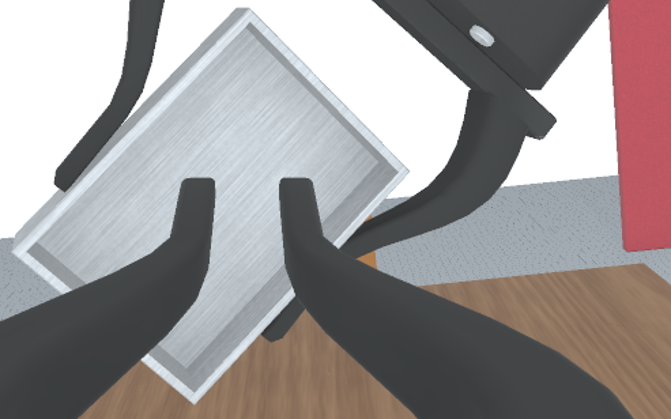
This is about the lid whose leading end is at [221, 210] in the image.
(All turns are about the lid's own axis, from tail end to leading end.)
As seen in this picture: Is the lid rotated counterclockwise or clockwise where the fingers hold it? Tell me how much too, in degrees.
5.1° clockwise

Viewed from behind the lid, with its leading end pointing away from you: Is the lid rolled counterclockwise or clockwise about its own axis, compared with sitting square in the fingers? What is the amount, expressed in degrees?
5.1° counterclockwise

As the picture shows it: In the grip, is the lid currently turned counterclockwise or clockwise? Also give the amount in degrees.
5.1° clockwise
